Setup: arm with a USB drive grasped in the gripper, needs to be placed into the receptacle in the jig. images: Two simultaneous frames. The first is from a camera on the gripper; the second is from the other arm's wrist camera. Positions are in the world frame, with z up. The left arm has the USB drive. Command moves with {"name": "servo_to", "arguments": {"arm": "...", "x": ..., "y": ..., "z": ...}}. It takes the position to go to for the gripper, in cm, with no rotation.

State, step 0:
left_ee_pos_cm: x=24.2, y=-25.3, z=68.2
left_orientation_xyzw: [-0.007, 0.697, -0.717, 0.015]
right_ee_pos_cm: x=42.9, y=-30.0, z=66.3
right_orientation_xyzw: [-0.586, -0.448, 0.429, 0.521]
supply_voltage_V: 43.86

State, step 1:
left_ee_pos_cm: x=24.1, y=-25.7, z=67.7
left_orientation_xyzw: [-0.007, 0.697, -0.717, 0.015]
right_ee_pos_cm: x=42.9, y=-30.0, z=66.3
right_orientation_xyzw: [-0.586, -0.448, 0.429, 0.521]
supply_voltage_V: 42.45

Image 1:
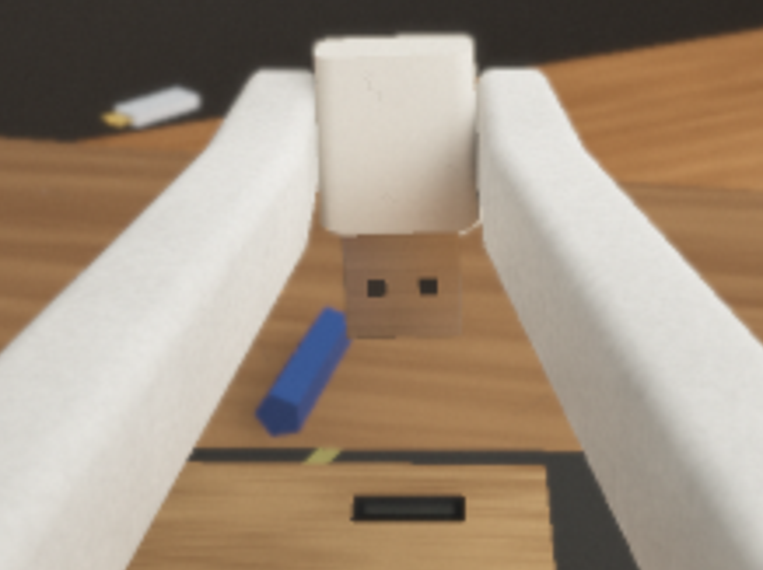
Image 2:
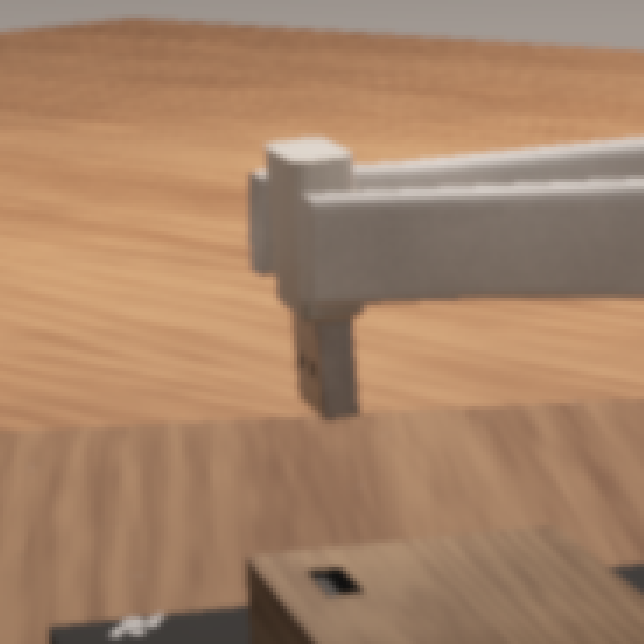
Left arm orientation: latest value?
[-0.007, 0.697, -0.717, 0.015]
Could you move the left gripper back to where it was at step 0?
{"name": "servo_to", "arguments": {"arm": "left", "x": 24.2, "y": -25.3, "z": 68.2}}
